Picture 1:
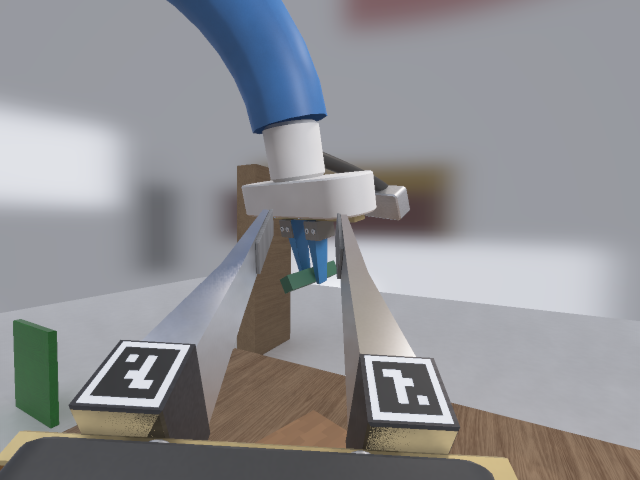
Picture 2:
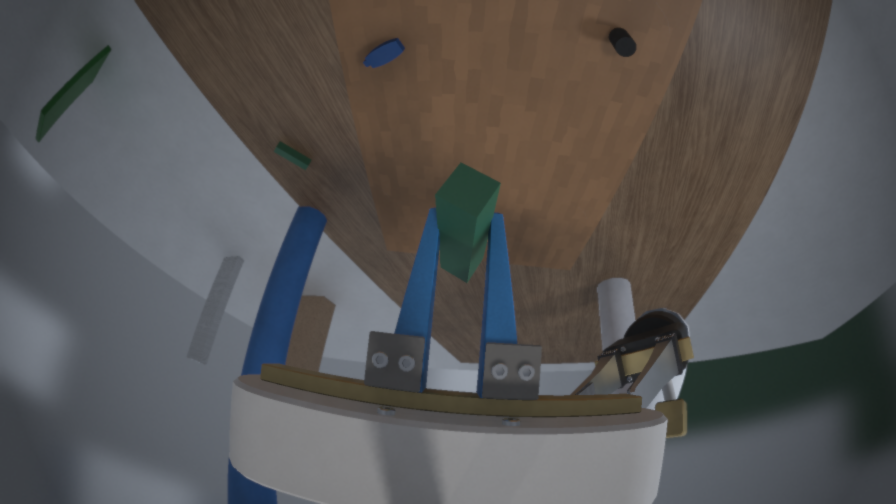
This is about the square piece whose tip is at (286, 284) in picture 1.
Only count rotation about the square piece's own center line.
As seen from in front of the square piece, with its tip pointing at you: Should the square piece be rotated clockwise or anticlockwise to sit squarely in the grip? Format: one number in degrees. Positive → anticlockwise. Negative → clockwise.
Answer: -27.5

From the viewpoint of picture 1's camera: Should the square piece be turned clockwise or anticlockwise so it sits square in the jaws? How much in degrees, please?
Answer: 27.5° clockwise

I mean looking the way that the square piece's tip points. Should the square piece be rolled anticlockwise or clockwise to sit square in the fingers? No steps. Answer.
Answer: Anticlockwise

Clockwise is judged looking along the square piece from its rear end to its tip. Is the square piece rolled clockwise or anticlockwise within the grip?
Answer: Clockwise
